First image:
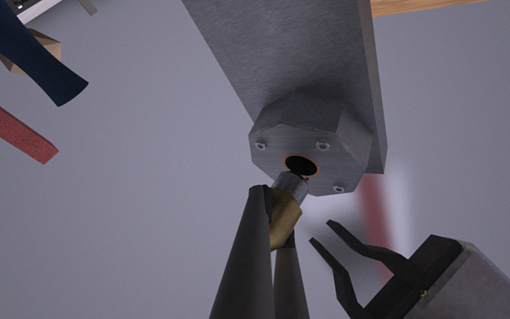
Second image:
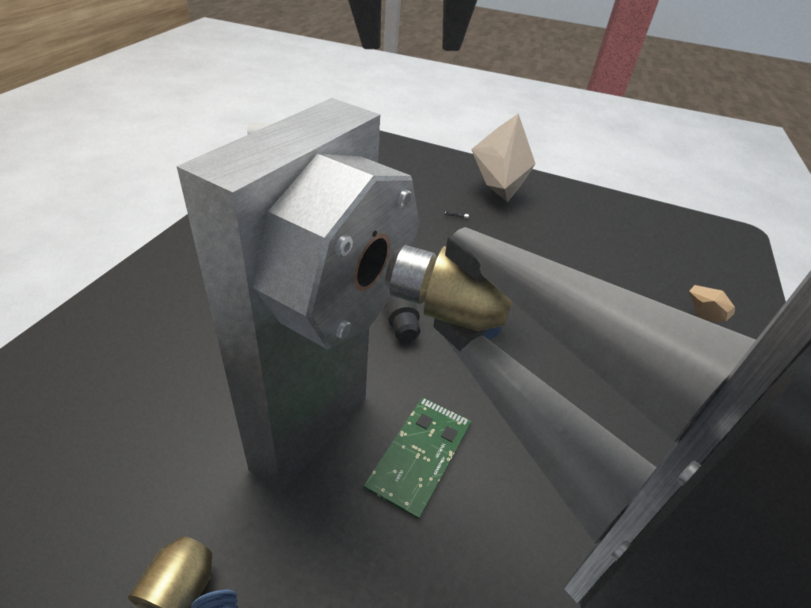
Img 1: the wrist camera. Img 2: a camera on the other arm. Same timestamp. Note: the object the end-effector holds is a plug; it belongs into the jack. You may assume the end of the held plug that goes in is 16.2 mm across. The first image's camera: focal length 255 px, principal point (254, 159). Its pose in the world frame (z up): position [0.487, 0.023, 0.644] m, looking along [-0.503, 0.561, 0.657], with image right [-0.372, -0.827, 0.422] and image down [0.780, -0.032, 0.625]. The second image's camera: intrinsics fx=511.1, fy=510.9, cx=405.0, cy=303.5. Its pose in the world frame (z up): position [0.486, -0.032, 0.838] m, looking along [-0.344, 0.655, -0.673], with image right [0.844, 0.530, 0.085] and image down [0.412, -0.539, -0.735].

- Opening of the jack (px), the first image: (300, 166)
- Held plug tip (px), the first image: (297, 178)
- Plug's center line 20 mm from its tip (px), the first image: (274, 211)
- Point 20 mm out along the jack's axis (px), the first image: (288, 200)
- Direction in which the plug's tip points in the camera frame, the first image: [0.57, -0.74, 0.36]
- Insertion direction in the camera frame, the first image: [0.37, -0.78, 0.50]
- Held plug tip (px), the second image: (391, 268)
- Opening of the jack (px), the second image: (372, 262)
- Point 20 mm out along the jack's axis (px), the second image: (427, 288)
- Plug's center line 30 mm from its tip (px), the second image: (485, 295)
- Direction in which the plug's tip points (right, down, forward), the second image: [-0.95, -0.28, 0.16]
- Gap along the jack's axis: 6.8 mm
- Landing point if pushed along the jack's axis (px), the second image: (373, 259)
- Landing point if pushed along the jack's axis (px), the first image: (301, 167)

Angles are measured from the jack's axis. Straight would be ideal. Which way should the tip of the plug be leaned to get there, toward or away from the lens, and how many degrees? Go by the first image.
Away from the lens, 6°

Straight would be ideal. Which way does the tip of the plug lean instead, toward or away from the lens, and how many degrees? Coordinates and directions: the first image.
Toward the lens, 6°

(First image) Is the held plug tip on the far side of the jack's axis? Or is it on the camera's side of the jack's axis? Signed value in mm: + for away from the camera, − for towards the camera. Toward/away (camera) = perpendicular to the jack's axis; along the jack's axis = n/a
0.9

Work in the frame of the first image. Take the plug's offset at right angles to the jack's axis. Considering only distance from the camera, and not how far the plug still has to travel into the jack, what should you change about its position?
Move it closer to the camera

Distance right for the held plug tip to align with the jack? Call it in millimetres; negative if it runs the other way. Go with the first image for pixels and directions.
-0.3

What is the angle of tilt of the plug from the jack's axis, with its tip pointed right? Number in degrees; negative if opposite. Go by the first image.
13

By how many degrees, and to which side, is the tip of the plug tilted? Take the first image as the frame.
13° to the right

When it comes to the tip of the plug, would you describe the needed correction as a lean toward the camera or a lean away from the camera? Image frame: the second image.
Away

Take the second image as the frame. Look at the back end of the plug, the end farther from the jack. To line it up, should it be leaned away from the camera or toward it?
Toward it

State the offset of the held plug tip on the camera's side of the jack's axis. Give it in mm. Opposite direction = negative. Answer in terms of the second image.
0.5
